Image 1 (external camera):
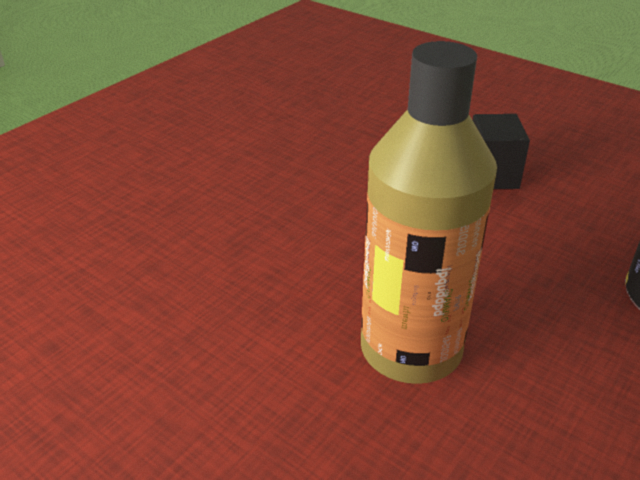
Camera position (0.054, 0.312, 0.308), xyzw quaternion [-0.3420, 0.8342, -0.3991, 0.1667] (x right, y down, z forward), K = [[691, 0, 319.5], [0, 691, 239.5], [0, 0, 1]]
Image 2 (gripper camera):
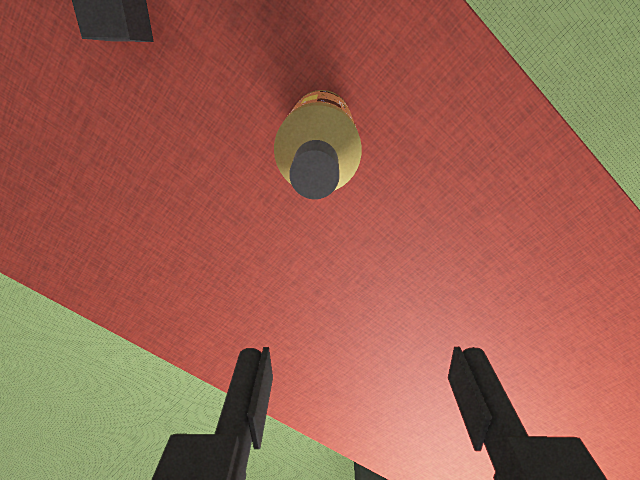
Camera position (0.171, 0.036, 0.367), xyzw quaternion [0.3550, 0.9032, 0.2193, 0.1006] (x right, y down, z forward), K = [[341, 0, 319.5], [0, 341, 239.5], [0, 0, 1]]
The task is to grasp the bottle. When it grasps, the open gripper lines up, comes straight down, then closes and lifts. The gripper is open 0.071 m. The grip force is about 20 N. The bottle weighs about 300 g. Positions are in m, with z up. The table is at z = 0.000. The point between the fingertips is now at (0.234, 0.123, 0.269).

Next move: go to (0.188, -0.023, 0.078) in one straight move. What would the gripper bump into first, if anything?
Nothing
